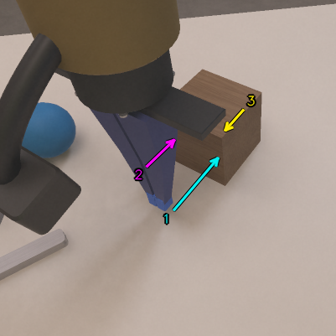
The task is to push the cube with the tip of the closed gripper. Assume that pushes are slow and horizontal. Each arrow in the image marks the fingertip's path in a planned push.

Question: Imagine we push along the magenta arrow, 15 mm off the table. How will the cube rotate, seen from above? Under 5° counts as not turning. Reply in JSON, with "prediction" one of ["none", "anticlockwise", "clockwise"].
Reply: {"prediction": "clockwise"}
